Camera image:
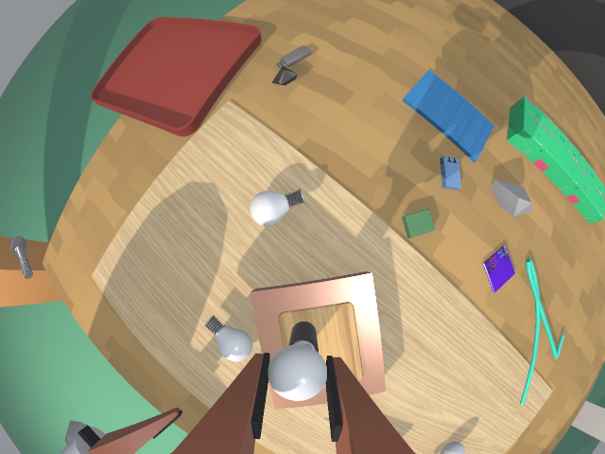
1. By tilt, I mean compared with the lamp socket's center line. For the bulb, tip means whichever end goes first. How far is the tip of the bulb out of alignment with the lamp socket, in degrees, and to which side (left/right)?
7.4 degrees, right
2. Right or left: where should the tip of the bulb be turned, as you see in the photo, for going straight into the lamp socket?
left
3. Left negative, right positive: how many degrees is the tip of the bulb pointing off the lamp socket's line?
7.4°
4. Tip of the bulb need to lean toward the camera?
Yes
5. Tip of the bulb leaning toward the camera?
No
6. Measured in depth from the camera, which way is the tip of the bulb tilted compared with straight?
Away from the camera
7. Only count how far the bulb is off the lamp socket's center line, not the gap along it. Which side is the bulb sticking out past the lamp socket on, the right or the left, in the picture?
right
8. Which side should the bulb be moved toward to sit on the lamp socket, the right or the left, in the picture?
left
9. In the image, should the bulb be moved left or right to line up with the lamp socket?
Left
